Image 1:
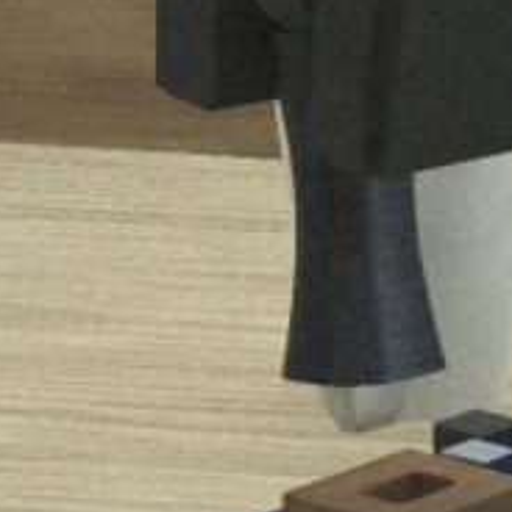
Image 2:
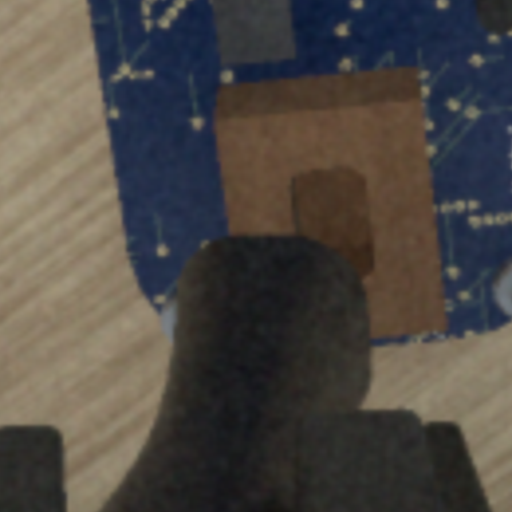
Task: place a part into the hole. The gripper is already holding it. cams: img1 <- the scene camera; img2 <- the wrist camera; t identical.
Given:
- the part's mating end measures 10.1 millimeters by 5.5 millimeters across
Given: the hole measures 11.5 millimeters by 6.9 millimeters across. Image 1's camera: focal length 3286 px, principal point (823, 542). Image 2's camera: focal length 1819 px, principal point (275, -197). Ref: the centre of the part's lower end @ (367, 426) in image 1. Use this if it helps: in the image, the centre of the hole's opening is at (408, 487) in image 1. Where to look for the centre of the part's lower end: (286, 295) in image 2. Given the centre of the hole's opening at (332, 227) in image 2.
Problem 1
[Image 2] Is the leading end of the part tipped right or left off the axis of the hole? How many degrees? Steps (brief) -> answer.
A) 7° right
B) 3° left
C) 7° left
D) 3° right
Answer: Leading end at (286, 295)
30 mm back along its center line: (223, 495)
If it were straight, that would be at (273, 505)
The difference has a component of 50.2 px left
At about 13.61 px/mm, that's 50.2 / 13.61 = 3.7 mm
Its tail end leans asin(3.7 / 30) = 7° that way, so its leading end points right
=> A
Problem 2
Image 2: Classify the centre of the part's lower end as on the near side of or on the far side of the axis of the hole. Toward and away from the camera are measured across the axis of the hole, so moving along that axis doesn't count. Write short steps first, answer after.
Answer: Image 2: leading end at (286, 295), hole at (332, 227)
Image 1: leading end at (367, 426), hole at (408, 487)
Let g be the gap along the axis, d the offset away from image 2's camera, and s the offset to the right in image 2
s ≈ -3.9 mm
In image 2 it looks 6.0 mm out along the axis: 0.47 g + 0.88 d + 0.02 s = 6.0
In image 1 it looks 7.1 mm out along the axis: 0.95 g - 0.22 d - 0.24 s = 7.1
Solving: g = 7.2 mm, d = 3.1 mm
=> Far side
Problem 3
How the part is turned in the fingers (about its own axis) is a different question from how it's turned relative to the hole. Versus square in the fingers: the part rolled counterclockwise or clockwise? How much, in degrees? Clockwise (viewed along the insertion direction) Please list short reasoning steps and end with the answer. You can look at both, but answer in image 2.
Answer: Across its leading end, its midline runs from (265, 295) to (306, 295)
Square in the fingers, that would run from (265, 293) to (306, 296)
So it's rolled about 4° counterclockwise
=> Counterclockwise, 4°
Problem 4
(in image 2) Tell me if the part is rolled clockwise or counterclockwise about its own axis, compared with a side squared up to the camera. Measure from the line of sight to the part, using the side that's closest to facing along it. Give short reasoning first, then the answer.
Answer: Across its leading end, its midline runs from (265, 295) to (306, 295)
Square to the camera, that would run from (266, 288) to (305, 302)
So it's rolled about 20° counterclockwise
=> Counterclockwise
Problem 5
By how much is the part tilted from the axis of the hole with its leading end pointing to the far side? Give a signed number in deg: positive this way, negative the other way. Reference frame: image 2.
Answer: 1
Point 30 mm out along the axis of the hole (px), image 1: (412, 245)
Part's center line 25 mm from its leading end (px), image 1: (356, 219)
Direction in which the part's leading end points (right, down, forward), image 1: [0.02, 0.97, 0.25]
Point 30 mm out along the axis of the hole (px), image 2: (329, 414)
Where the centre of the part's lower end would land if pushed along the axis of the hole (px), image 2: (288, 255)
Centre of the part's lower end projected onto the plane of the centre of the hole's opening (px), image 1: (366, 483)
